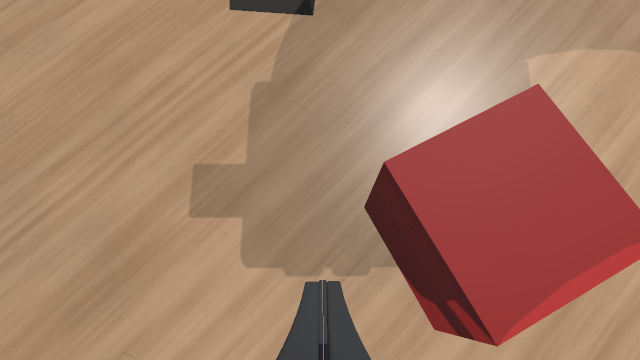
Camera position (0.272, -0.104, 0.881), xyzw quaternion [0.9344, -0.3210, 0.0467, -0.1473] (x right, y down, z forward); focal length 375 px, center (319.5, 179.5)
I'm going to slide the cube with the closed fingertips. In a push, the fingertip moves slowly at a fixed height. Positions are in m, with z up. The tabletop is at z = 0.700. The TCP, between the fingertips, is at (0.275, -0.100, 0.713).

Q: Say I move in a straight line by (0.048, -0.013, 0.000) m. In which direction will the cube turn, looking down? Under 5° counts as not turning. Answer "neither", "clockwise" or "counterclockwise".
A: neither

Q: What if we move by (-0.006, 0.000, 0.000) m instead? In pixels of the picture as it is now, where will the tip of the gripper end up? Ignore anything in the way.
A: (311, 297)

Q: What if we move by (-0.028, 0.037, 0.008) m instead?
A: (214, 258)

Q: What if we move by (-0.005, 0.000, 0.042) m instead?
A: (311, 294)

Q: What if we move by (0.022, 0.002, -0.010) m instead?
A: (357, 256)
